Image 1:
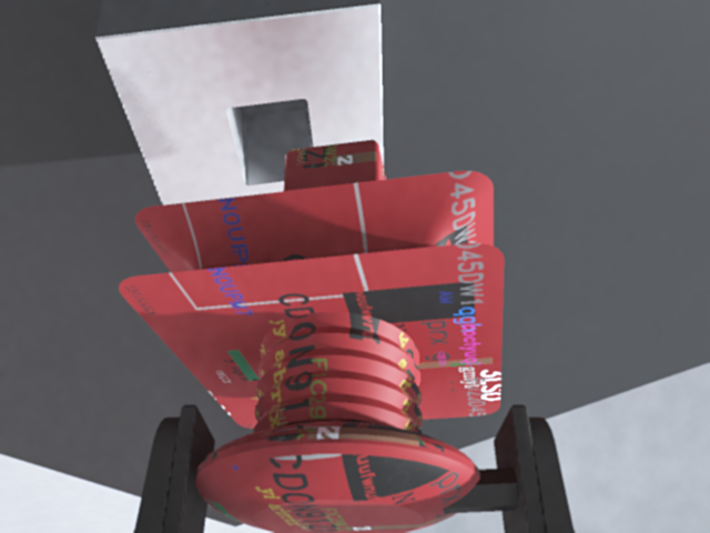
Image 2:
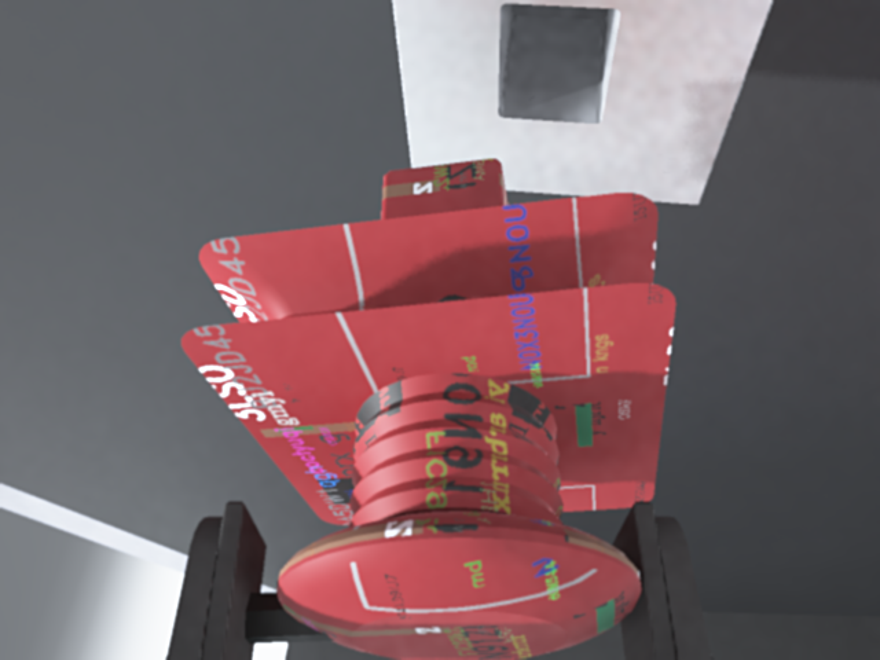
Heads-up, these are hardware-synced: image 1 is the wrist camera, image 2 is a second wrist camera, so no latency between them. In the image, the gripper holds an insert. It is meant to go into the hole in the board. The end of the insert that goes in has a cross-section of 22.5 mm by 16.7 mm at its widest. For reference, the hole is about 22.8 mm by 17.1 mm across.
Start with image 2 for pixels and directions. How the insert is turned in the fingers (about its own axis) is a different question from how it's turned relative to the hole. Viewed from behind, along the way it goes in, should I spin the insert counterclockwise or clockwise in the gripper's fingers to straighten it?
clockwise

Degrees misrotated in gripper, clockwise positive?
-9.8°

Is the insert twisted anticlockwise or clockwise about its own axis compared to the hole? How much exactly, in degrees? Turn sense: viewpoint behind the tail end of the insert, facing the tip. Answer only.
7.4° anticlockwise

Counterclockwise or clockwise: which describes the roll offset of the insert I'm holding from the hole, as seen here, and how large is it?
Counterclockwise, 7.4°.

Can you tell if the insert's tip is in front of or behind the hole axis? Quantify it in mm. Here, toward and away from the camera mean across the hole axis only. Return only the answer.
9.2 mm behind

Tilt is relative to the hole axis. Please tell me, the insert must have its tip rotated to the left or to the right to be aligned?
To the right.

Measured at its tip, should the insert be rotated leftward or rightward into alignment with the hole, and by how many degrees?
Rightward, 7.6°

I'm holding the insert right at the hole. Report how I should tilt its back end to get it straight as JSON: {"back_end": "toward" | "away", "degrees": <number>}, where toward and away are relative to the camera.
{"back_end": "away", "degrees": 4.7}
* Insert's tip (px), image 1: [342, 183]
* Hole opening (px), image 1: [274, 144]
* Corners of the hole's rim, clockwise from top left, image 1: [225, 108], [307, 98], [317, 177], [245, 186]
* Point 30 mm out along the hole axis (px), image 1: [283, 248]
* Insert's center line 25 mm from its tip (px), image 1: [341, 296]
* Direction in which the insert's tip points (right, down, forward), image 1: [0.00, -0.83, 0.56]
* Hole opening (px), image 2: [554, 68]
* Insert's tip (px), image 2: [453, 214]
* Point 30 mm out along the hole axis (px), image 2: [539, 224]
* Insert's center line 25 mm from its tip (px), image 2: [455, 355]
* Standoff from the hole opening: 23.2 mm
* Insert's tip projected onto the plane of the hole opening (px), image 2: [471, 102]
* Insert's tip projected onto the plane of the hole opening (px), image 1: [329, 107]

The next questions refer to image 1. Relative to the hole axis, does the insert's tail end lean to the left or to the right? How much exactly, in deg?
7.9° left

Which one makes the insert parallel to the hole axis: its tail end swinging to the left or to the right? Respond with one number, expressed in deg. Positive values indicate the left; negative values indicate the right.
-7.9
